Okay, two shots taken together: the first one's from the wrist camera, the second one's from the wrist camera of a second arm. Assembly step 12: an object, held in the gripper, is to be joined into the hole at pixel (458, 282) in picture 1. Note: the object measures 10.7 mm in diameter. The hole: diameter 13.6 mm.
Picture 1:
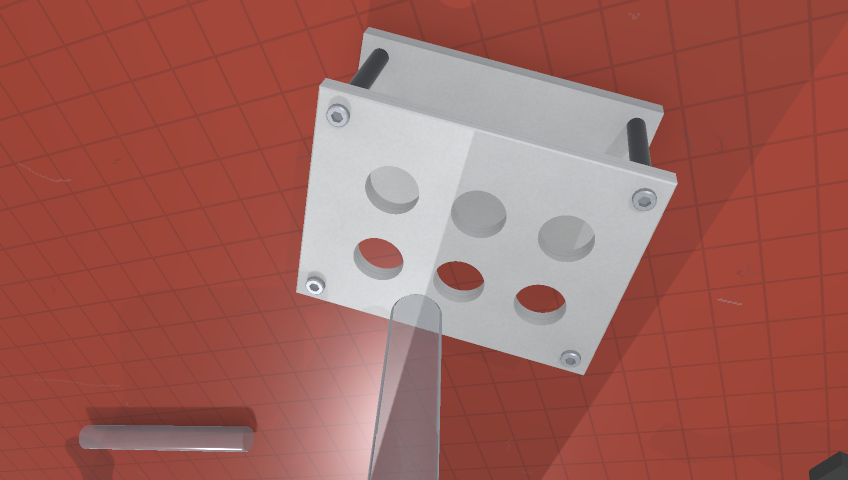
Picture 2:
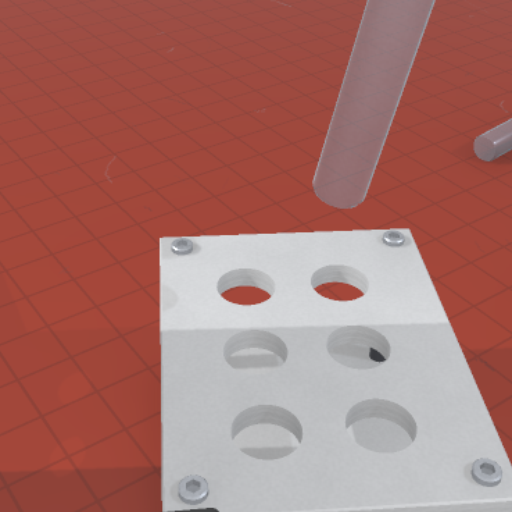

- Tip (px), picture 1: (416,313)
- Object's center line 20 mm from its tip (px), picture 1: (411,374)
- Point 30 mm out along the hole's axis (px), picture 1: (437,362)
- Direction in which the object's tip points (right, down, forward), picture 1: [0.03, -0.46, 0.89]
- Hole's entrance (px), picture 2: (255,351)
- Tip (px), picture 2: (337,192)
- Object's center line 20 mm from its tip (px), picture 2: (365,109)
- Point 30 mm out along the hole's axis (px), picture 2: (259,233)
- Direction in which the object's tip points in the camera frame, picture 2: [-0.18, 0.76, 0.62]
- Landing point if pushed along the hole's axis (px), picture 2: (326,325)
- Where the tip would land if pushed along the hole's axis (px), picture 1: (444,225)

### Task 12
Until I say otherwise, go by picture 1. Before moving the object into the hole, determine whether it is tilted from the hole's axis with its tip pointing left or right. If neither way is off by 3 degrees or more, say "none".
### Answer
Left

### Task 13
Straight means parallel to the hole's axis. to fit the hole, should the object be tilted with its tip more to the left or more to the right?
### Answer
right

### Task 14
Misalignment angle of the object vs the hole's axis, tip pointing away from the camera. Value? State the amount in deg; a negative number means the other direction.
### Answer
+9

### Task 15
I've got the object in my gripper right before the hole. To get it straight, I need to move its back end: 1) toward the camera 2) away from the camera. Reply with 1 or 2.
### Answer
2

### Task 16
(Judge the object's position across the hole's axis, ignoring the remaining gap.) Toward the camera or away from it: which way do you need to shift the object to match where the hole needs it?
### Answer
Away
